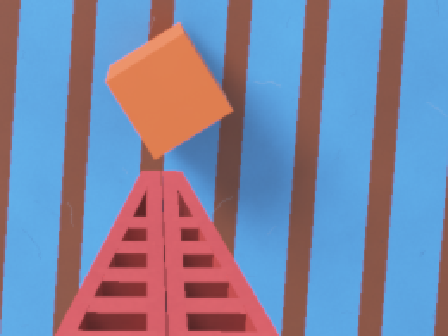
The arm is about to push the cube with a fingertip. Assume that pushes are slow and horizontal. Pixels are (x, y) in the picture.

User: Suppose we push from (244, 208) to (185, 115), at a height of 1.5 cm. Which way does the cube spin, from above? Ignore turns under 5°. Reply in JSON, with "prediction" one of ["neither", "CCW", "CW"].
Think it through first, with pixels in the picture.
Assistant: In the picture, it goes mostly up.
The center of mass is at (168, 87).
The push's line passes through the center of mass.
Pushing up, through the center of mass, slides it with almost no turn.
Answer: {"prediction": "neither"}
